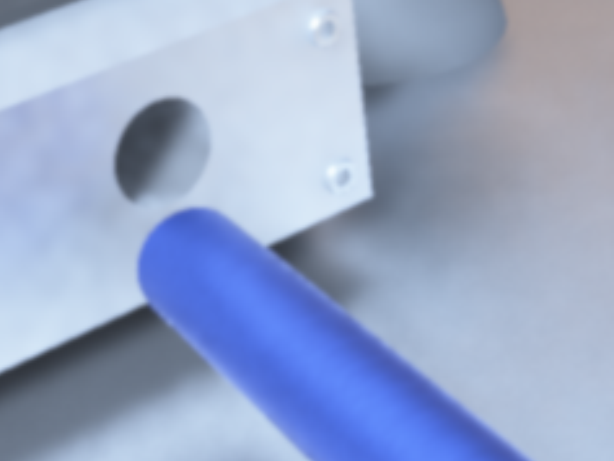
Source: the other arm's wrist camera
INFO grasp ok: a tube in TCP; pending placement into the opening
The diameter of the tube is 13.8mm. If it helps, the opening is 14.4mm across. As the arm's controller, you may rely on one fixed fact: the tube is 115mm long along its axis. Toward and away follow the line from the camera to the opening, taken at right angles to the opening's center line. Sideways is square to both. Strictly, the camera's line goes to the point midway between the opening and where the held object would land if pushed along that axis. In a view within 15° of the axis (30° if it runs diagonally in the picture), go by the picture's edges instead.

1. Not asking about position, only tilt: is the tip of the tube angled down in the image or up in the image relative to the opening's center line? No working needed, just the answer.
up
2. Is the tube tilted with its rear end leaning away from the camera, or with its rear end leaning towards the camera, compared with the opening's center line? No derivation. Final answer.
towards
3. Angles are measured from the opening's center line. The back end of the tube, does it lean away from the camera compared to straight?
No
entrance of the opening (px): [163, 153]
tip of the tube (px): [191, 262]
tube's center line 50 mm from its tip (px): [390, 439]
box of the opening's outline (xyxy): [113, 97, 211, 208]
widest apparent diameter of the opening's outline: 117 px
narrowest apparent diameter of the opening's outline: 90 px
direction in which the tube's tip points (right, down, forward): [-0.44, -0.23, 0.87]
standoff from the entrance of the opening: 11.2 mm
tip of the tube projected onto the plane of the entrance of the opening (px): [139, 231]
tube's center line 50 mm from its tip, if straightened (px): [475, 432]
